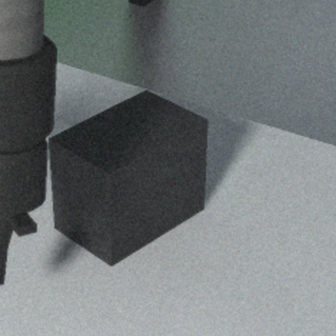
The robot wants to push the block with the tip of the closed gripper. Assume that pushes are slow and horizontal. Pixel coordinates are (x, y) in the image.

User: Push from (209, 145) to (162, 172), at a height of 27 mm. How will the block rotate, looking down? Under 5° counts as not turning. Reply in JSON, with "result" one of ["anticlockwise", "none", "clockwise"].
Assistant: {"result": "none"}
